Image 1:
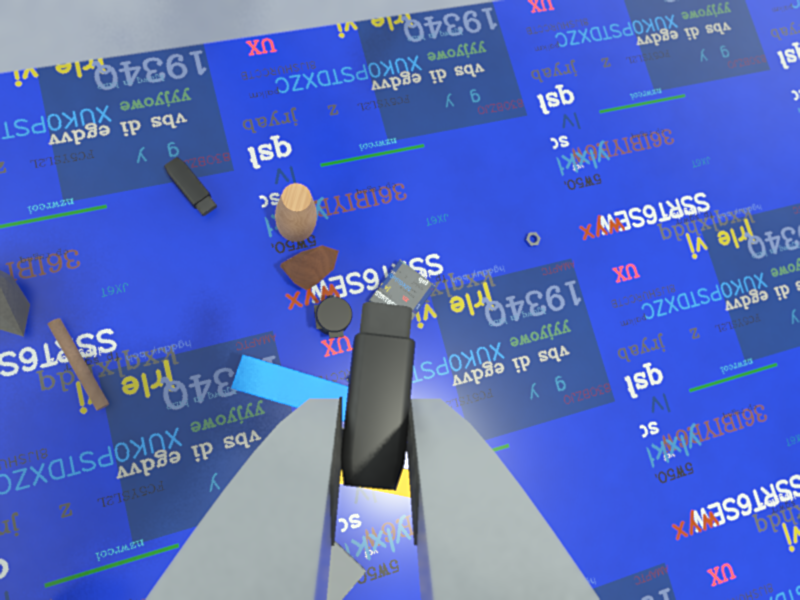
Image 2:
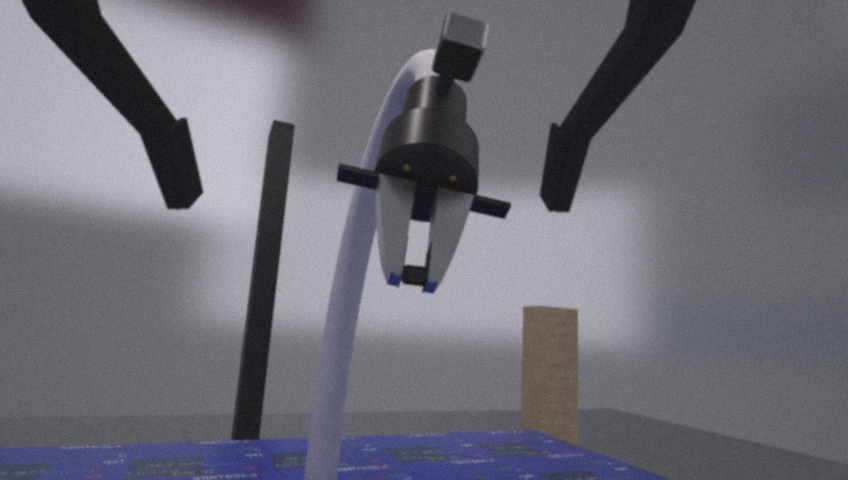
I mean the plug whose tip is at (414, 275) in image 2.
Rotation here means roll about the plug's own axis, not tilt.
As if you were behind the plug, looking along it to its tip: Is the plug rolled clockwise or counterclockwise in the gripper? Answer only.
clockwise
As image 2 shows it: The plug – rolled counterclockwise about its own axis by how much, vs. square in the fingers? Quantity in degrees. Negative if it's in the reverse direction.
5
